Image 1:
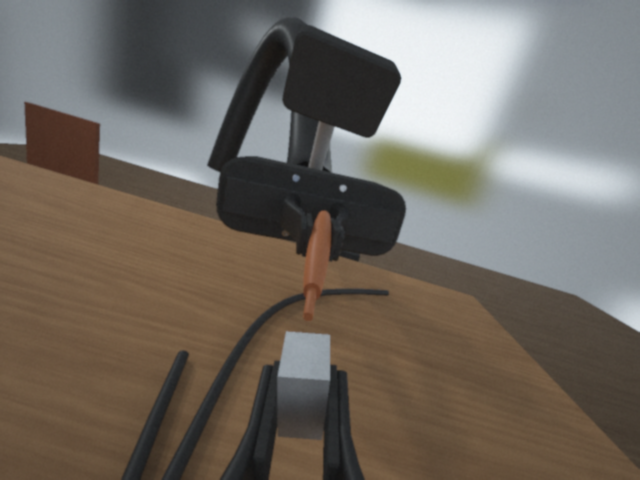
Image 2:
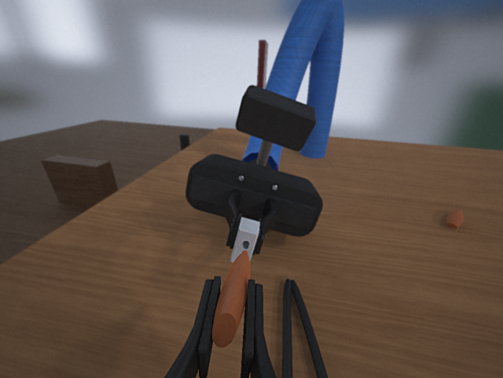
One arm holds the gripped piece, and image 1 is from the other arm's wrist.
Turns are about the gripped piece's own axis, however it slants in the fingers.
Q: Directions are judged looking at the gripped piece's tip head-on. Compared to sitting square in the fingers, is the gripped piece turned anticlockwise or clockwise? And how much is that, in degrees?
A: anticlockwise, 9.7 deg

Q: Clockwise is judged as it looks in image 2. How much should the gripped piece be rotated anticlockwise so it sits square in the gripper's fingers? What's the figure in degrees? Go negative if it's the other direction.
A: 9.7

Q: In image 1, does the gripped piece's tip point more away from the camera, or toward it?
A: toward

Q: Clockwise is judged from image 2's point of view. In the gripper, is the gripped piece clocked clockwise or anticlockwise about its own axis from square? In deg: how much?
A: clockwise, 9.7 deg

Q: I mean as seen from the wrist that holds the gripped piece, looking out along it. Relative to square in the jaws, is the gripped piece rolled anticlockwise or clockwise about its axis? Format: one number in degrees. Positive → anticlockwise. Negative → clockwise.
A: -9.7
